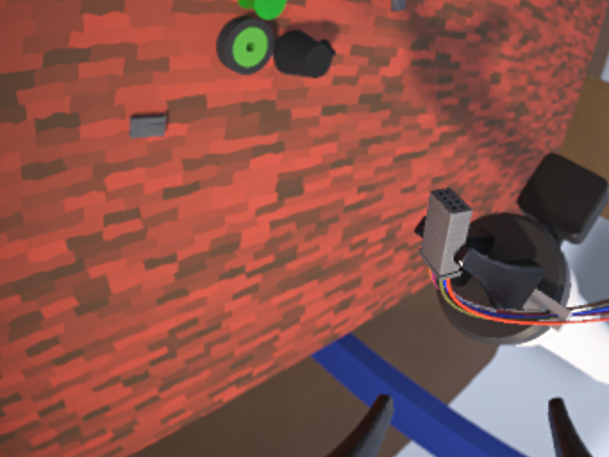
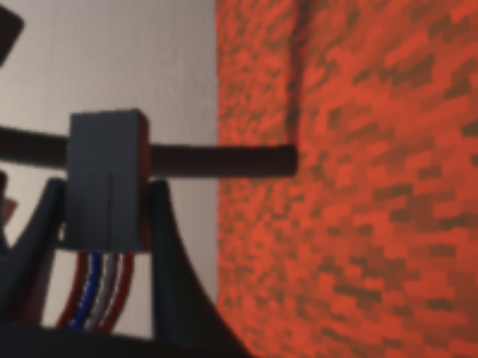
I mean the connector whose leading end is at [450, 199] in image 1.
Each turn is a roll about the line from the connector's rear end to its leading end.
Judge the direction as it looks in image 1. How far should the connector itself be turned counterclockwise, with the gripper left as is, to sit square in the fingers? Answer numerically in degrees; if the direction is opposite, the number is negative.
16
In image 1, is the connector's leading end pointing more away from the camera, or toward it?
toward
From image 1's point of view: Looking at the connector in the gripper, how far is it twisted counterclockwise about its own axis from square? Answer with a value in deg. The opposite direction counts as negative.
-16
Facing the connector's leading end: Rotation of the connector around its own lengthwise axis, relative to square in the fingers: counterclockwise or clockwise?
clockwise
